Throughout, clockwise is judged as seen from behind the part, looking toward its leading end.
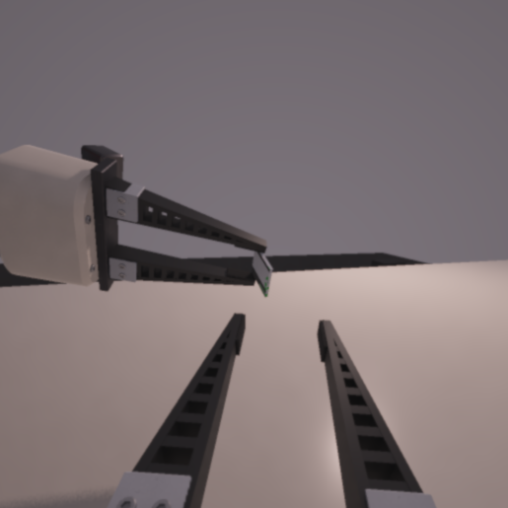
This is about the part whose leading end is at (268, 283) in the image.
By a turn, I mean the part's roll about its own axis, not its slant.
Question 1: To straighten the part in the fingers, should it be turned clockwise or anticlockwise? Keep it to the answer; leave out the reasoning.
Anticlockwise

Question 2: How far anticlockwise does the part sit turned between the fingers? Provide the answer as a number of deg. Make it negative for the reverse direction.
-8
